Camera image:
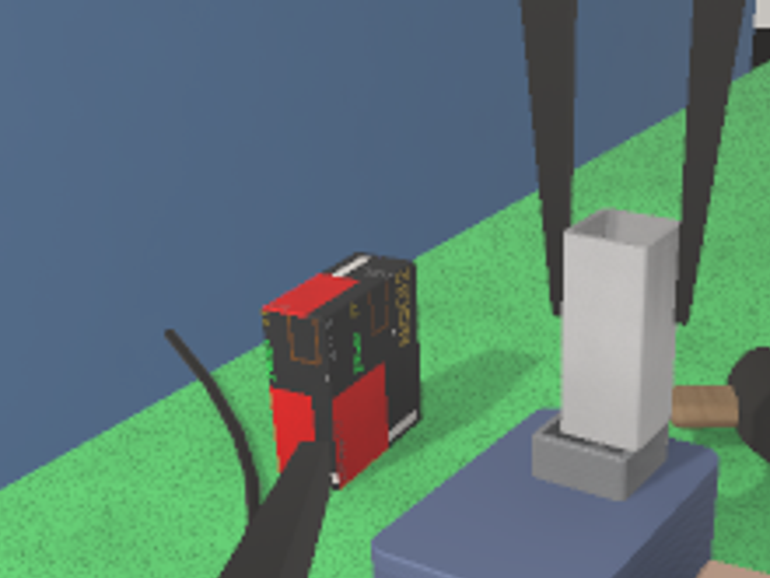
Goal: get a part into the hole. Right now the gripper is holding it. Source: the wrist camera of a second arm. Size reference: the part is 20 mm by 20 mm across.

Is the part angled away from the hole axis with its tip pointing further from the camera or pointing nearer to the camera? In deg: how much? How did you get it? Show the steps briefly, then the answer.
If it were straight, the part would be seen about 63° from end-on
It's seen about 63° from end-on
Its upper end leans 63 - 63 = 0°
Answer: 0 degrees
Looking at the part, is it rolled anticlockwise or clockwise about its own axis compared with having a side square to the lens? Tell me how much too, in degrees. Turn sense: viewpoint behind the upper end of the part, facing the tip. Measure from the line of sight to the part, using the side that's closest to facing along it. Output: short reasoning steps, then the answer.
Across its tip, its midline runs from (578, 414) to (655, 434)
Square to the camera, that would run from (573, 422) to (659, 425)
So it's rolled about 25° clockwise
Answer: Clockwise, 25 degrees
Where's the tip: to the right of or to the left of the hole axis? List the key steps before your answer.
Tip at (616, 424), hole at (601, 425)
Gap along the axis ≈ 0.1 mm
Pushed straight in, it lands at (616, 424)
Its miss has a component of 14.5 px to the right
Scale that way ≈ 4.27 px/mm
Offset = 14.5 / 4.27 = 3.4 mm
Answer: Right
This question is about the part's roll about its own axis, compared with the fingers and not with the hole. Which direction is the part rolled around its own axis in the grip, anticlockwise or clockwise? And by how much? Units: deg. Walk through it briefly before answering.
Across its tip, its midline runs from (578, 414) to (655, 434)
Square in the fingers, that would run from (573, 421) to (658, 427)
So it's rolled about 21° clockwise
Answer: Clockwise, 21 degrees
